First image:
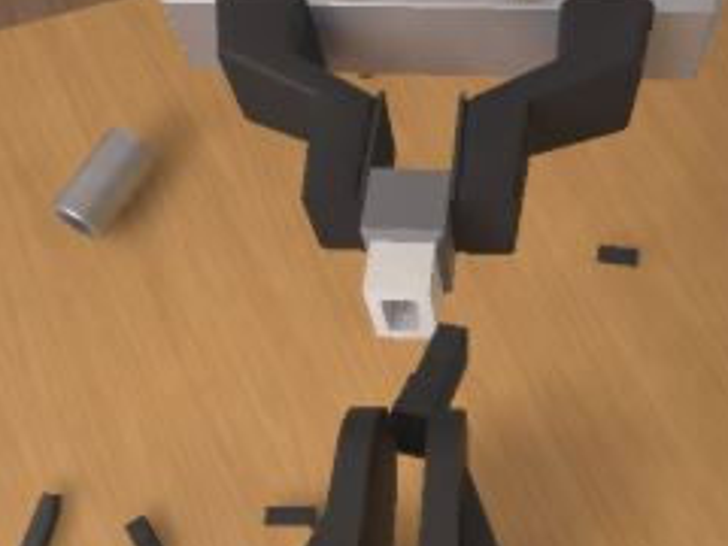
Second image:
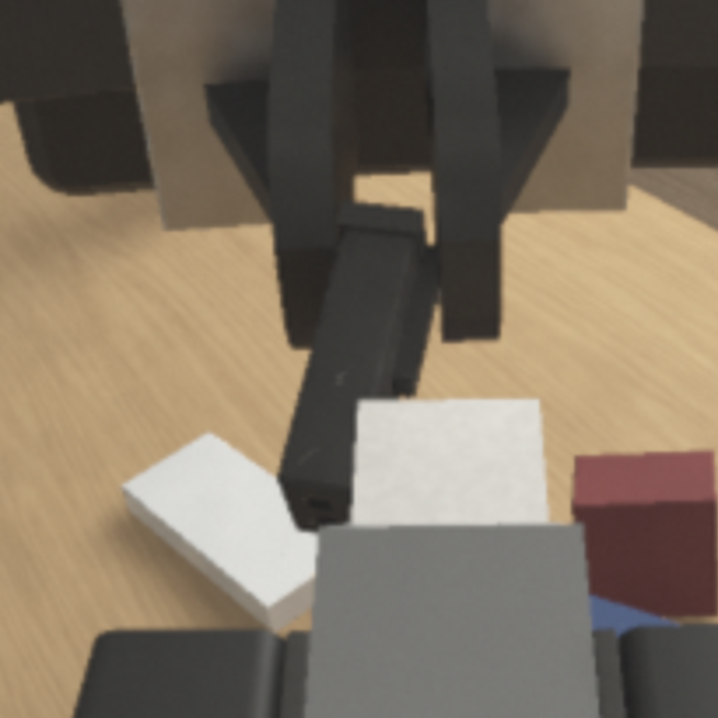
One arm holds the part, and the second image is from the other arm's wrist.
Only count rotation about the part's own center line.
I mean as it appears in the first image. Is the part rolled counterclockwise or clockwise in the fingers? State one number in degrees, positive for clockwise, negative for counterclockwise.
2
